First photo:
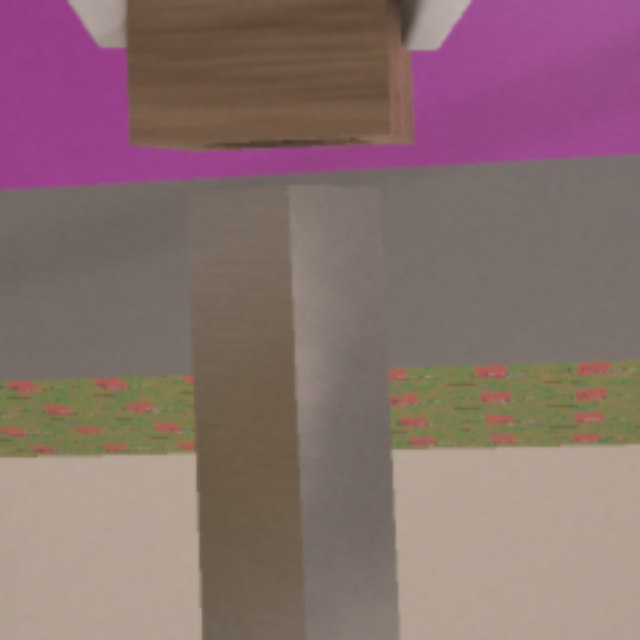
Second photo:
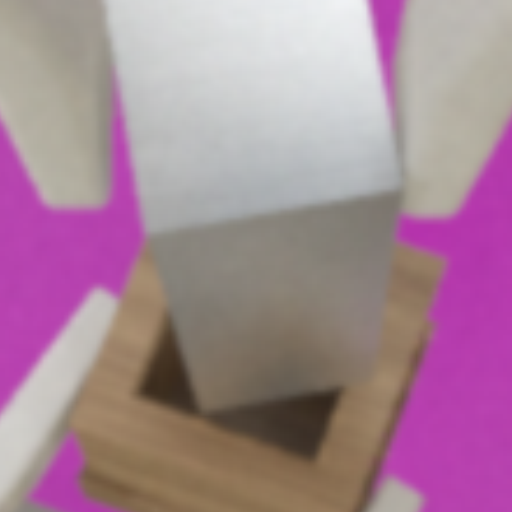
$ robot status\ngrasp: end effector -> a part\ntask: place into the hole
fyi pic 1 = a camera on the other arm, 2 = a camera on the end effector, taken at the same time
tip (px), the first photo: [284, 190]
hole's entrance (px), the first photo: [283, 144]
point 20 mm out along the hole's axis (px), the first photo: [287, 272]
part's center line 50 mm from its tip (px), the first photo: [296, 510]
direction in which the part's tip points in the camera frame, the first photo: [-0.04, -1.00, 0.05]
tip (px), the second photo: [271, 313]
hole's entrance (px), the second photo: [260, 340]
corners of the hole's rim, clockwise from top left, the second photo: [206, 222], [382, 288], [316, 460], [137, 393]
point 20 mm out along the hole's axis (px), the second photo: [262, 299]
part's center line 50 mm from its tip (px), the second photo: [261, 204]
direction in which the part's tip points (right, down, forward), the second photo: [0.00, 0.18, 0.98]
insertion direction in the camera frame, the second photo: [-0.03, 0.22, 0.98]
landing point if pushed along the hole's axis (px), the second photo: [270, 327]
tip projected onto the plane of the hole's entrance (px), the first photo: [282, 144]
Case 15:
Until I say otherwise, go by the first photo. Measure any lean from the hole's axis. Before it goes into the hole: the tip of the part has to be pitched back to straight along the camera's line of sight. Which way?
Toward the lens
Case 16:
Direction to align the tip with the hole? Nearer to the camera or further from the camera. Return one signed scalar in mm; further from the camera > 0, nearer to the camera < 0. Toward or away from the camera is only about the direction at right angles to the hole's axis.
-2.1
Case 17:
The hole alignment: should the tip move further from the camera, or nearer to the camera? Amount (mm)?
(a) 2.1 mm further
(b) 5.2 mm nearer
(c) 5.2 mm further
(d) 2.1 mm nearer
d
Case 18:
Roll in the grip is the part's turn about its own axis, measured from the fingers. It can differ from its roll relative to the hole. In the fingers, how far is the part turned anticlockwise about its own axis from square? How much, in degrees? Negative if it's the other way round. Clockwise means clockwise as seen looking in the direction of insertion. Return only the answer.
+11
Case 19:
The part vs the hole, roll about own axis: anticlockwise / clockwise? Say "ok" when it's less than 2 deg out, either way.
anticlockwise
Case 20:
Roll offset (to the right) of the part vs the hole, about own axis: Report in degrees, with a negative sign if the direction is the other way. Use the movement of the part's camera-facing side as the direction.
-31
